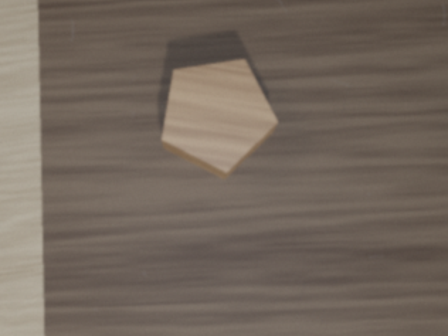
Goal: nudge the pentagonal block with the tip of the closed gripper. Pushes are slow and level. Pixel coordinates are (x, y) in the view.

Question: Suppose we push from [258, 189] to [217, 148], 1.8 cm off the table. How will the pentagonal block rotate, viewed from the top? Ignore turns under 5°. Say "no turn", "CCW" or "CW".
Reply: CW
